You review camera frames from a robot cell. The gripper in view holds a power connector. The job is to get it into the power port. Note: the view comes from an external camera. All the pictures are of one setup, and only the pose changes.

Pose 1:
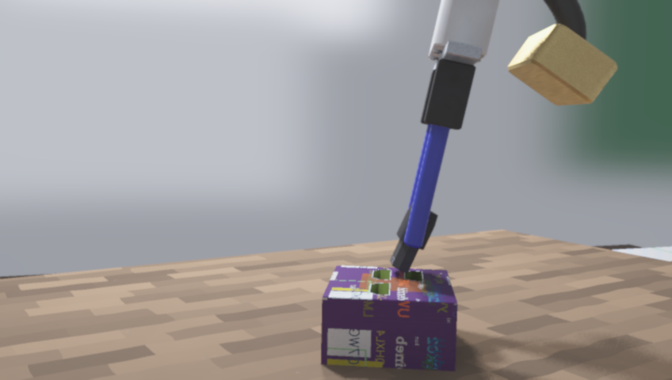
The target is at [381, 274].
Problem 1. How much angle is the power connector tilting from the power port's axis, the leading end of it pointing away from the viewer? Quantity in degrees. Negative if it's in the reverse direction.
-4
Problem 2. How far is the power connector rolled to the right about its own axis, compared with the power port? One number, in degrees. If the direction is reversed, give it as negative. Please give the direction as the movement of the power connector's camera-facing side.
5
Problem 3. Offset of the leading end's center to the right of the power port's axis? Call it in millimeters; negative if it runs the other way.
8.7

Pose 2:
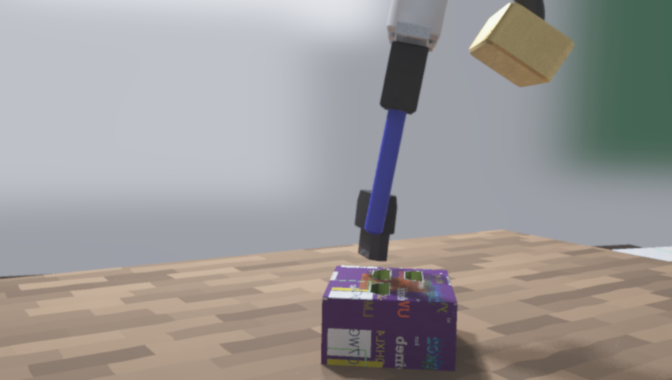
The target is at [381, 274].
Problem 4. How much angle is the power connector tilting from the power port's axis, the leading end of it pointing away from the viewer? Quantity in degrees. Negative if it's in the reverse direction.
-1
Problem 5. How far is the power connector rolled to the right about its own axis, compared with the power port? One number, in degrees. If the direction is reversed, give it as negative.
24
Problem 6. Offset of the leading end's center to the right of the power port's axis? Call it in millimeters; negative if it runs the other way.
-6.3

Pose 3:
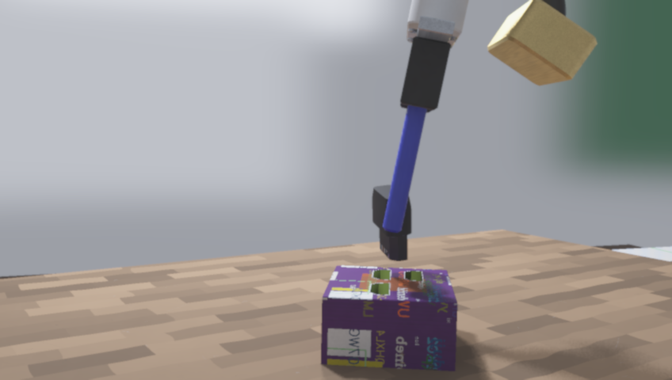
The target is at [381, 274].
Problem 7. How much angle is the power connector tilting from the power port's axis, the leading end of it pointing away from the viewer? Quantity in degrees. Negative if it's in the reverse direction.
11
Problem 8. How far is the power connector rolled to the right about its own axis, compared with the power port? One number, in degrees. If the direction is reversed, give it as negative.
20
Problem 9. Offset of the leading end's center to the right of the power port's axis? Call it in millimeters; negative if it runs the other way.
5.5

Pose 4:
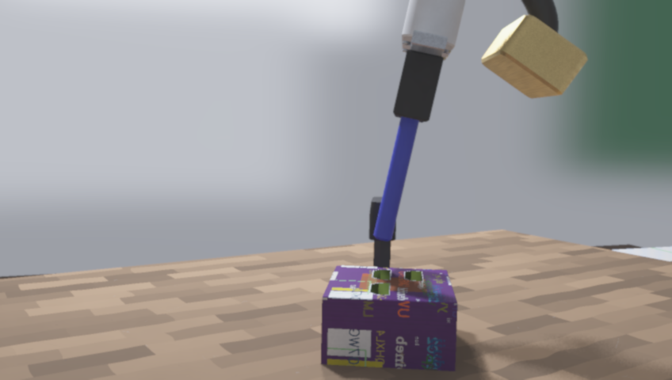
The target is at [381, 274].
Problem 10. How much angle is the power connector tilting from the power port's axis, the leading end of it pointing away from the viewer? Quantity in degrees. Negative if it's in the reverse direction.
0
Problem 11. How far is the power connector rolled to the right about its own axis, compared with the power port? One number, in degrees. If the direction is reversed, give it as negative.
0
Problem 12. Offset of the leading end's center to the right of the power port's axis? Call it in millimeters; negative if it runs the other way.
0.0

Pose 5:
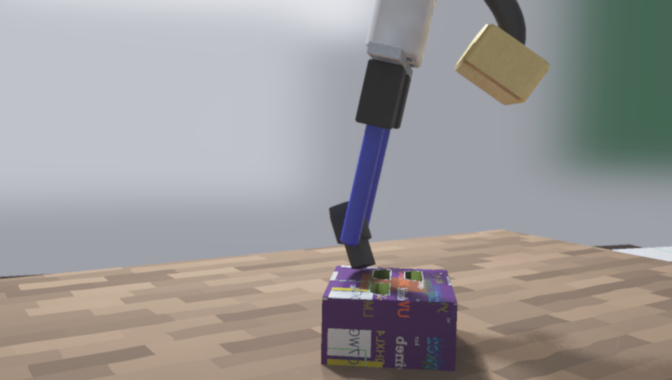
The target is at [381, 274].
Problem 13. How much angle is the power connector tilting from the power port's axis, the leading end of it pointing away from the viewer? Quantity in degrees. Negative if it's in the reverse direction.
-17
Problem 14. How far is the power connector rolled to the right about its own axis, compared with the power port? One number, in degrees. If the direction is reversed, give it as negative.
-10
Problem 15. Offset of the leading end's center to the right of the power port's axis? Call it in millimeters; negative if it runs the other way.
-10.2

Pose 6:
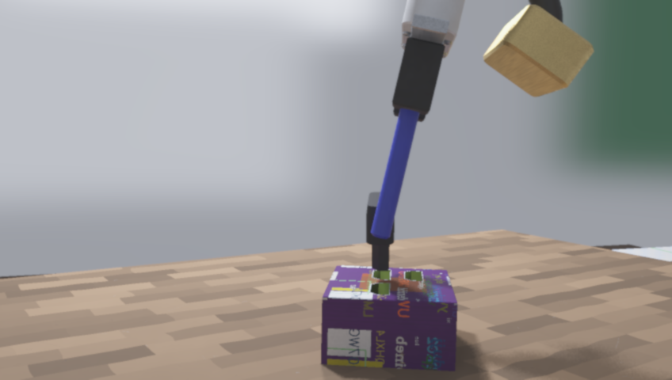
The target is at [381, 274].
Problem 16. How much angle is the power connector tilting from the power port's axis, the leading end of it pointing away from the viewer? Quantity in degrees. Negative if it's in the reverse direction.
10
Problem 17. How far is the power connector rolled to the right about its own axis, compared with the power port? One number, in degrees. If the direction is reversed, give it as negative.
0
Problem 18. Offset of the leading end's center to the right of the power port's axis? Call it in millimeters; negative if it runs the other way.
-0.7

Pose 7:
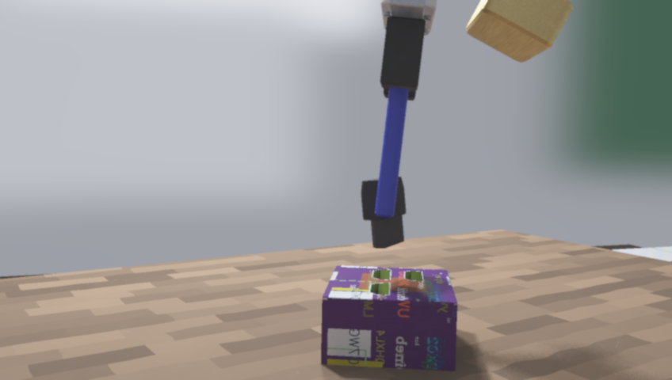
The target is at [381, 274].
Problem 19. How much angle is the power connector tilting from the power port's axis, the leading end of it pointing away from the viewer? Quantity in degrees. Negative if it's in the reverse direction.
-2
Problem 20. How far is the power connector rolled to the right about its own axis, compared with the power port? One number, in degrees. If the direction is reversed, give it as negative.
-24
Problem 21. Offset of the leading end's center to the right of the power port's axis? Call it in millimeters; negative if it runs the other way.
2.7

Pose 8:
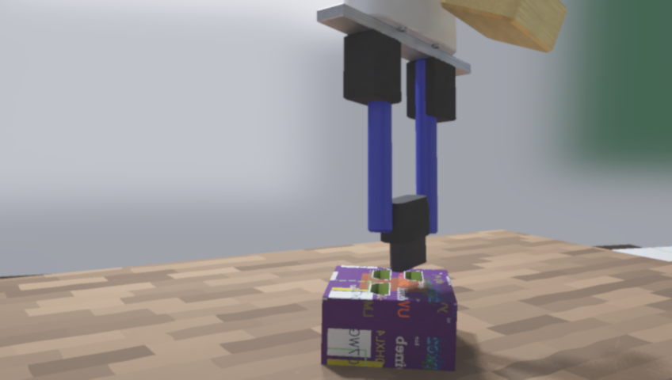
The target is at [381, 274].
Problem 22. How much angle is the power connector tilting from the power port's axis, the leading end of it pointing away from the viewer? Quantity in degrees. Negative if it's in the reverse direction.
3
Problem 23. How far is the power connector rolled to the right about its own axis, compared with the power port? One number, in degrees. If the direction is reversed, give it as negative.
-34
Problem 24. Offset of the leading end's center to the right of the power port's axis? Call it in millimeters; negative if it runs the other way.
13.0
